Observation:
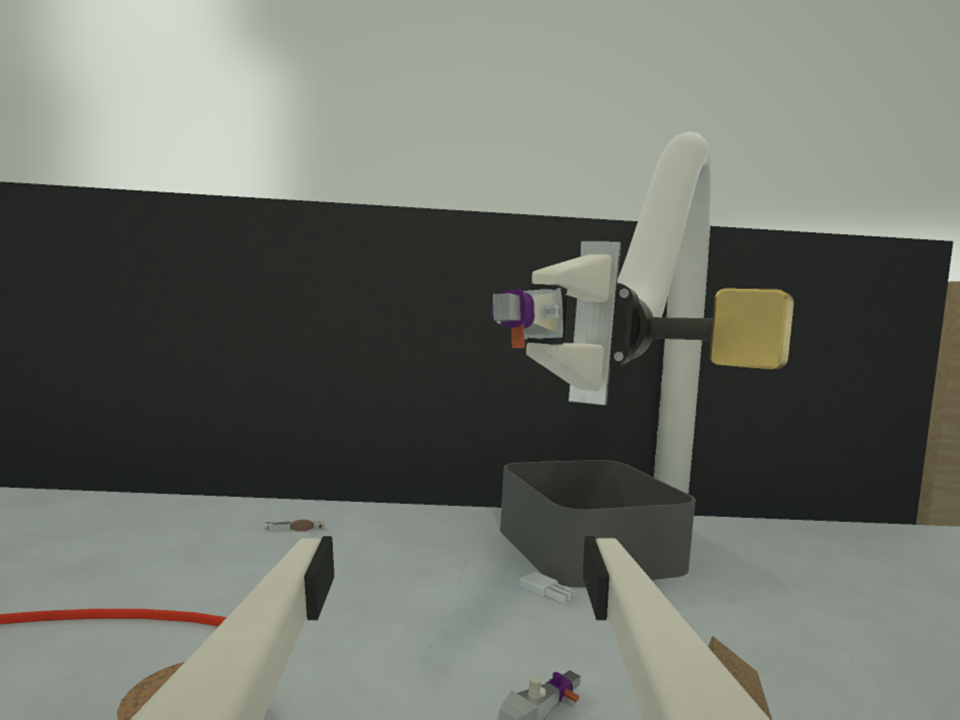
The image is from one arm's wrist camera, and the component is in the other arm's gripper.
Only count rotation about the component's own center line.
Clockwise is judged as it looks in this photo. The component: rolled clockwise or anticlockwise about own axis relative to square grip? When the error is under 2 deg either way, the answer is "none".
anticlockwise
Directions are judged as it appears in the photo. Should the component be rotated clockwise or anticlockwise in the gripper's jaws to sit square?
clockwise
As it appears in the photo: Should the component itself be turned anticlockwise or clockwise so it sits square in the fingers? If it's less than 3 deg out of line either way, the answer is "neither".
clockwise
